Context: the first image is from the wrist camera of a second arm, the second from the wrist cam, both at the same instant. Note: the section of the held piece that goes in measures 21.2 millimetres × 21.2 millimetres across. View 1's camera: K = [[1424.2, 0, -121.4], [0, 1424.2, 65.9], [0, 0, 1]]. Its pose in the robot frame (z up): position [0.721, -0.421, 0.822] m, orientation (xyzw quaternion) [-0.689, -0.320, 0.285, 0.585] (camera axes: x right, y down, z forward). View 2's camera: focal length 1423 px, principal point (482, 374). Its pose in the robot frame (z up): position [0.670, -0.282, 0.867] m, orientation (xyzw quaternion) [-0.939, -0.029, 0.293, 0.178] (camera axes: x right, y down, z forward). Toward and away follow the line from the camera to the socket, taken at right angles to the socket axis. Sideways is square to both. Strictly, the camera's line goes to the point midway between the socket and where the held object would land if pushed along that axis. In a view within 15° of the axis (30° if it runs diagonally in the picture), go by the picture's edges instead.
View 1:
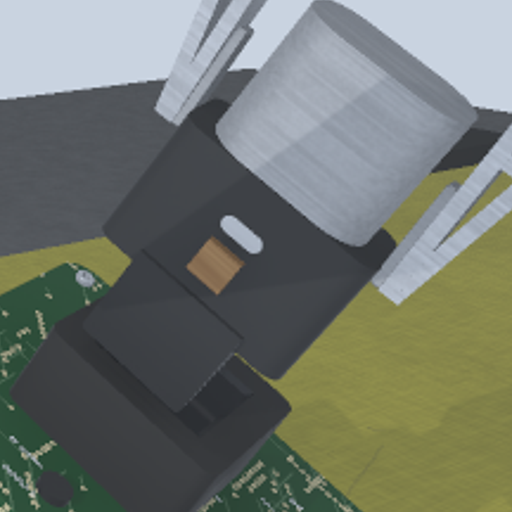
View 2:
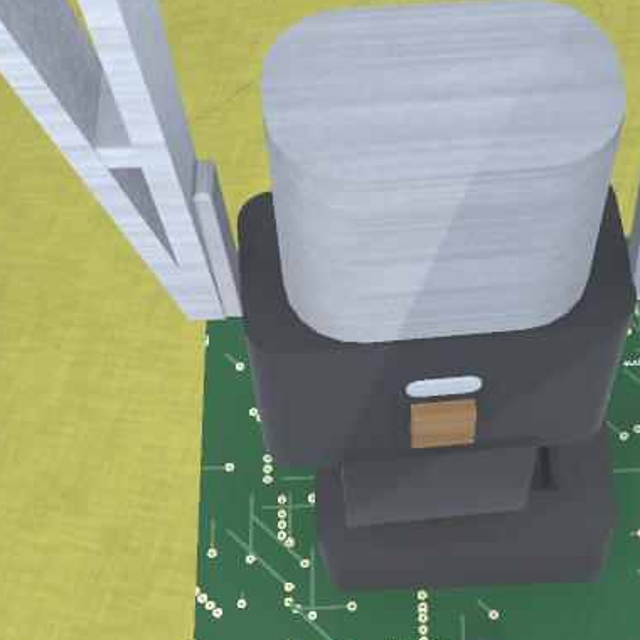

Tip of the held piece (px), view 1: (150, 350)
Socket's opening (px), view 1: (175, 367)
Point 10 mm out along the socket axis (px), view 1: (205, 328)
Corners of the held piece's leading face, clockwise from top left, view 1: (83, 328), (128, 293), (214, 371), (174, 412)
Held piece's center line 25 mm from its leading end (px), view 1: (234, 249)
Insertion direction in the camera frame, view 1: [-0.43, 0.78, 0.45]
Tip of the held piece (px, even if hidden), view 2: (426, 441)
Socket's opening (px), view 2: (460, 406)
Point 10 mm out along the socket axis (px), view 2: (459, 371)
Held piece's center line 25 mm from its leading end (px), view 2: (431, 339)
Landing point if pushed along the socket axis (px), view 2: (427, 450)
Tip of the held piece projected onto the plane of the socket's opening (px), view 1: (142, 360)
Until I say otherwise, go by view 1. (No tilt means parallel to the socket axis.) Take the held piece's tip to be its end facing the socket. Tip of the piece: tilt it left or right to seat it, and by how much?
Right by 3°
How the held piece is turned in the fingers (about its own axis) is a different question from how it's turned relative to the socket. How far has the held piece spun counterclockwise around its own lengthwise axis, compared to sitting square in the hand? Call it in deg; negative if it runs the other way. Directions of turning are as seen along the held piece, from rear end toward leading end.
4
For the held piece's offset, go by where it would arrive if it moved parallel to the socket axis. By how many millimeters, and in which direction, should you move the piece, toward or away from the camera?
5 mm away from the camera
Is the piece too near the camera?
Yes
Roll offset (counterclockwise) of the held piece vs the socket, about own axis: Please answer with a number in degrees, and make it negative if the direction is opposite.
4
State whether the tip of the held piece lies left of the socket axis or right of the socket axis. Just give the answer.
Left
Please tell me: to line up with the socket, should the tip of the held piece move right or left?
Right
